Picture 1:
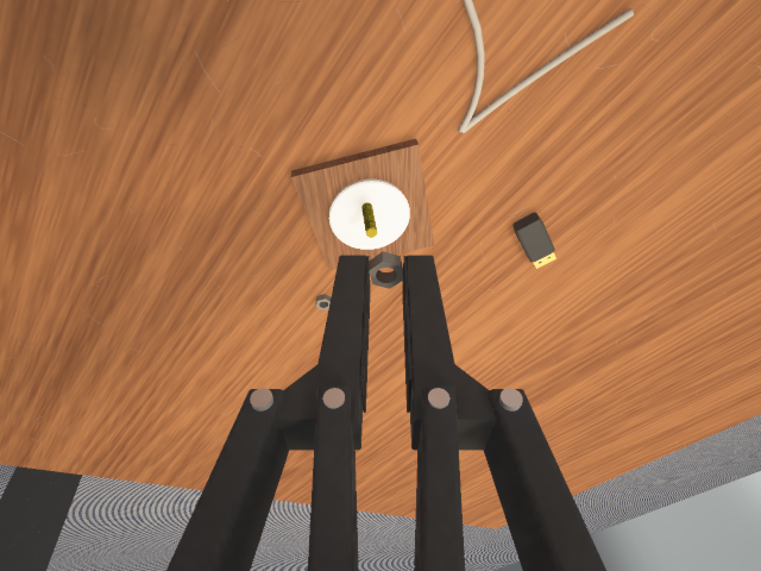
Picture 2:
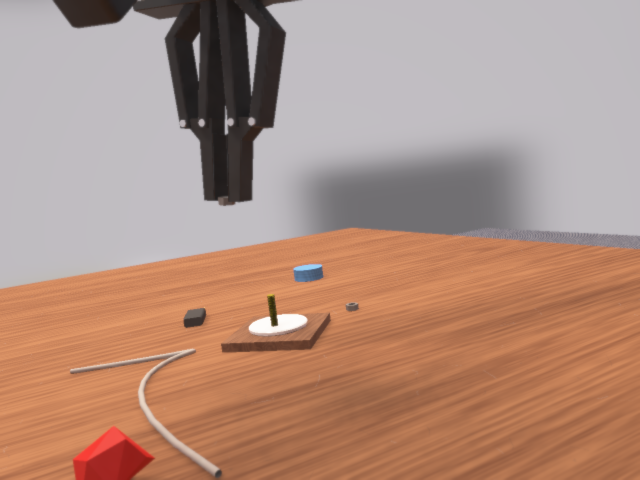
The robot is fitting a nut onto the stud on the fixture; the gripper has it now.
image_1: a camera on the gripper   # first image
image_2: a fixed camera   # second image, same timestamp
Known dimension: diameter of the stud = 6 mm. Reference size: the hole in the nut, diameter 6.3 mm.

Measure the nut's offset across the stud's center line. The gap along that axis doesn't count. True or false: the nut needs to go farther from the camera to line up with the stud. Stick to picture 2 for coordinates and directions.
True
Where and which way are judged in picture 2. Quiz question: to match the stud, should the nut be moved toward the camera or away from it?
Away from it
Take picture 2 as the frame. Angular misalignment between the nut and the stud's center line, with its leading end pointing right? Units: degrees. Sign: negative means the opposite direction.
-6
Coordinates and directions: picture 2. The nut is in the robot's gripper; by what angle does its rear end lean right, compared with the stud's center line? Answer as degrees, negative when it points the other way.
6
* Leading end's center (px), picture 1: [386, 264]
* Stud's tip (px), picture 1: [371, 233]
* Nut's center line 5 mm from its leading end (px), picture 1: [386, 275]
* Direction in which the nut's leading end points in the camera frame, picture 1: [0.01, -0.69, 0.72]
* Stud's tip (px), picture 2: [270, 294]
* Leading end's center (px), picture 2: [227, 204]
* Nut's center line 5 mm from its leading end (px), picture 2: [226, 197]
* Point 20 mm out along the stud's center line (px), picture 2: [267, 268]
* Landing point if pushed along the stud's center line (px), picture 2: [242, 310]
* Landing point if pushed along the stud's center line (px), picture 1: [365, 156]
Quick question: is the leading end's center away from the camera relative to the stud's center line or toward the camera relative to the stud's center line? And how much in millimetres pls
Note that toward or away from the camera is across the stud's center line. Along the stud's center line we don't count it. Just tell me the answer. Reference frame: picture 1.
41 mm toward
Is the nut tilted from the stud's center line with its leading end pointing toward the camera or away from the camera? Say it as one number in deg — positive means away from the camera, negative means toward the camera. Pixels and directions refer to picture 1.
3
